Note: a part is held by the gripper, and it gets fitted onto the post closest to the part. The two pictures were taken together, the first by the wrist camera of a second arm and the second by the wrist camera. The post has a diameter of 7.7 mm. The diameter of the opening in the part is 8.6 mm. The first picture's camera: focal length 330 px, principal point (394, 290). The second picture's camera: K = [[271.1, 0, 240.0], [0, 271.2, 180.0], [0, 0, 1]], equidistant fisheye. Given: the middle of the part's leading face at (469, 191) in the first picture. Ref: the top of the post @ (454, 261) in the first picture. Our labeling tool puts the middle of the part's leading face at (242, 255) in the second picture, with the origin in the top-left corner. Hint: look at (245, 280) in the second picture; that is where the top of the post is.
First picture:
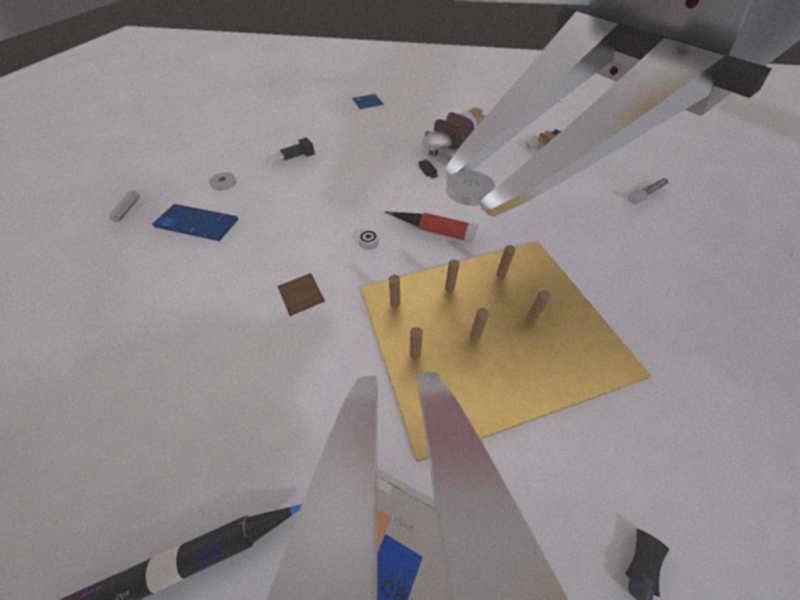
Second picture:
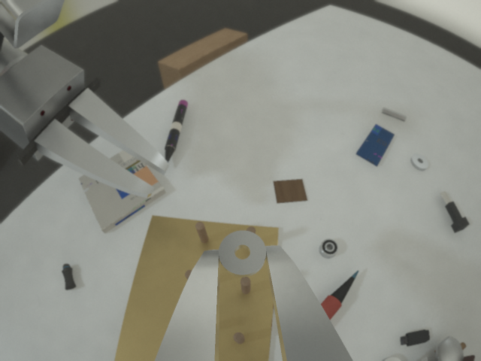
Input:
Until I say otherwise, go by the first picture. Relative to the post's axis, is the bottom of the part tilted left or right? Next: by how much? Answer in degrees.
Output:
Left, 2°
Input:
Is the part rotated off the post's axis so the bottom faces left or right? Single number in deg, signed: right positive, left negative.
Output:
-2
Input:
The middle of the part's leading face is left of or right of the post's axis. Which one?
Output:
Right
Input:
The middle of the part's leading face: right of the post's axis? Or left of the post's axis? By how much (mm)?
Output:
Right, 1.3 mm
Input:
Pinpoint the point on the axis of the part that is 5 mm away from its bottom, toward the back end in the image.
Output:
(470, 183)
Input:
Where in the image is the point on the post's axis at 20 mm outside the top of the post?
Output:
(458, 240)
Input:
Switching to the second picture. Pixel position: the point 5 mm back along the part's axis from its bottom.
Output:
(242, 252)
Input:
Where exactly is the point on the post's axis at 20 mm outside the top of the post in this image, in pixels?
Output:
(244, 272)
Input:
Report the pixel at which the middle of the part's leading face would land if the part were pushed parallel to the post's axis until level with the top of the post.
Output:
(244, 281)
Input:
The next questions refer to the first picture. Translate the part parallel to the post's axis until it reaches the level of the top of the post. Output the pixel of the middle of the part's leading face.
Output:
(456, 261)
